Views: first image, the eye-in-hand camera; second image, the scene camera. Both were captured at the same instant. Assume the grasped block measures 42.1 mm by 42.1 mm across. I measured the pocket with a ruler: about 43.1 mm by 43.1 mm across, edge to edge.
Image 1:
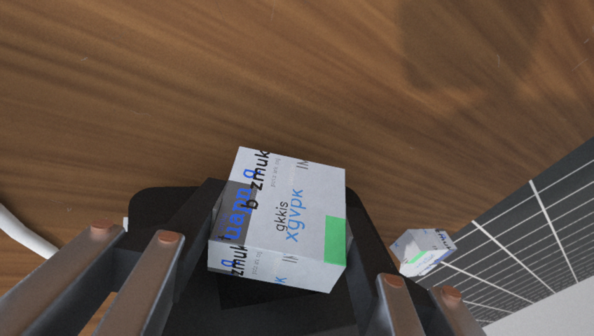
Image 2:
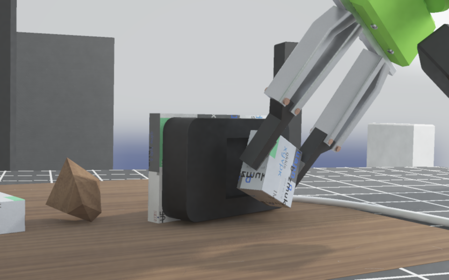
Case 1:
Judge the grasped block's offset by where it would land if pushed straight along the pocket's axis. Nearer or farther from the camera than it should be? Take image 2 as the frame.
nearer
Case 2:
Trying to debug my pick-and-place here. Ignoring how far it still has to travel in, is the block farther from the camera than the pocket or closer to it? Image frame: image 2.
Closer
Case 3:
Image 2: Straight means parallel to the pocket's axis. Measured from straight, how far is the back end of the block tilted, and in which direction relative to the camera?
7°, away from the camera
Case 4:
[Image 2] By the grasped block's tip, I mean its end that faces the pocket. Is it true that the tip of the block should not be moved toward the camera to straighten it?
Yes
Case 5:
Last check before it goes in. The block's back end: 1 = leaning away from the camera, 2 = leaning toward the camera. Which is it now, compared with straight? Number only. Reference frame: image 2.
1
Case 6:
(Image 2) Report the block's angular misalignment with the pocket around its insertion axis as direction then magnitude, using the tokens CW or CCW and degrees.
CW 23
